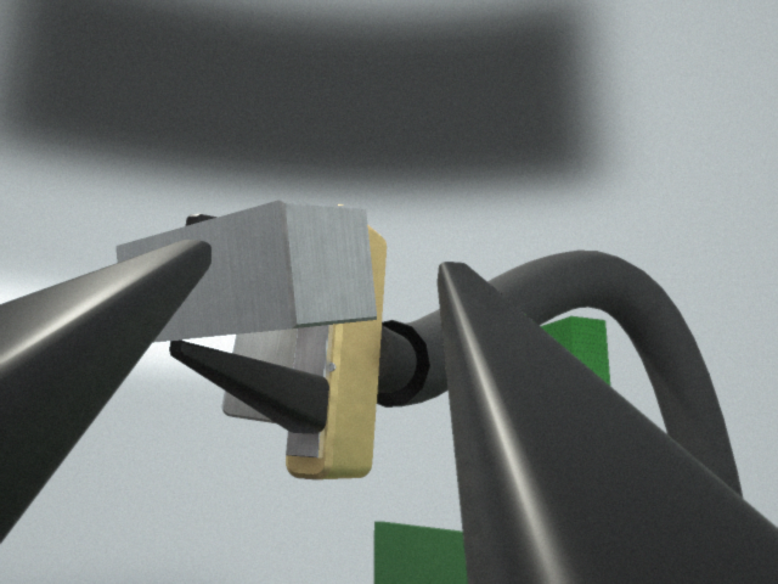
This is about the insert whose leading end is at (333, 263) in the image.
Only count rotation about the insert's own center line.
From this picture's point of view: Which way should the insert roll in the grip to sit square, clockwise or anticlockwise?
clockwise
